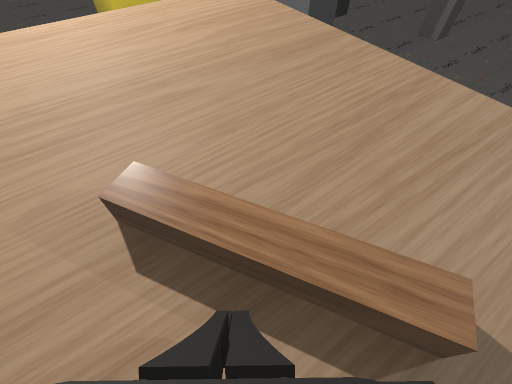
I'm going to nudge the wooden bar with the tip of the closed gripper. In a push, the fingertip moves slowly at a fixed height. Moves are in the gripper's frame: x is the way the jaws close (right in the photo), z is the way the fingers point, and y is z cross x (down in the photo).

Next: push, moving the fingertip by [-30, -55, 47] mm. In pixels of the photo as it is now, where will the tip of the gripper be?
[189, 192]

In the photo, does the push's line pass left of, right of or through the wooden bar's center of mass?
Left of it

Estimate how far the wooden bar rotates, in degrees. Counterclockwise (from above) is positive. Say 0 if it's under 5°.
-17

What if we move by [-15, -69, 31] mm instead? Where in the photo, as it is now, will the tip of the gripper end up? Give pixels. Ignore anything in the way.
[208, 168]

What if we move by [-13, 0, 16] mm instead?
[209, 303]

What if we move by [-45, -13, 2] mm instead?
[134, 289]
